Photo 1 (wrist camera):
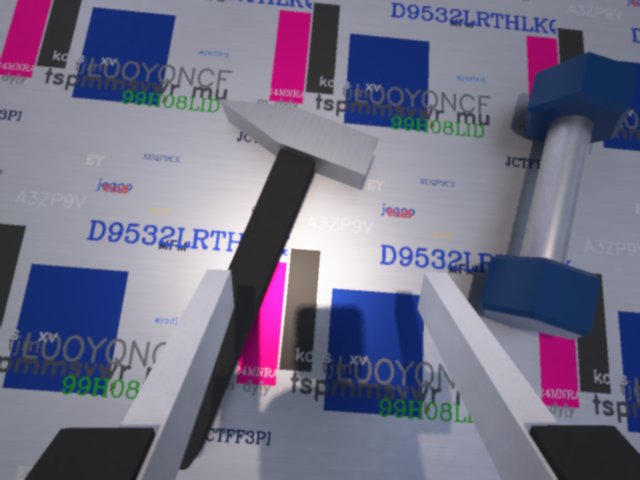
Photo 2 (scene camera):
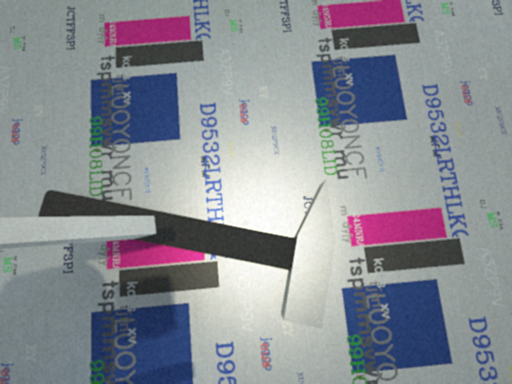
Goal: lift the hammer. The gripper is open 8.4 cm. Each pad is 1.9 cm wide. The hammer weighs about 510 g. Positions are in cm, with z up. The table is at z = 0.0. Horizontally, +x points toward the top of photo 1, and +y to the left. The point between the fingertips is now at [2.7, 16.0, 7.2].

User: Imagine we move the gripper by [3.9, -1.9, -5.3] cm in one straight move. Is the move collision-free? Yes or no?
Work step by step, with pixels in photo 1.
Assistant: Path of the gripper's tip: [327, 289] to [352, 229]
Height above the table: 7.2 cm to 1.9 cm
After 6.1 cm, a finger hits the hammer at [265, 246].
Answer: No

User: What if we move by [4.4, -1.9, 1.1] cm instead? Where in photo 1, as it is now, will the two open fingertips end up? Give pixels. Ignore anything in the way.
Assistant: [275, 185] and [464, 190]

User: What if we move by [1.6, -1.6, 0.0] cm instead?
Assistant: [269, 251] and [451, 254]

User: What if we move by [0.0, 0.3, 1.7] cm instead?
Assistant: [215, 286] and [426, 288]

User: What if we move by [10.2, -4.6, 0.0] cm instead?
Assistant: [334, 83] and [497, 89]

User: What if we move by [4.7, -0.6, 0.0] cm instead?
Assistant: [249, 186] and [426, 190]

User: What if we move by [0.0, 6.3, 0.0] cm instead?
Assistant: [85, 286] and [280, 289]
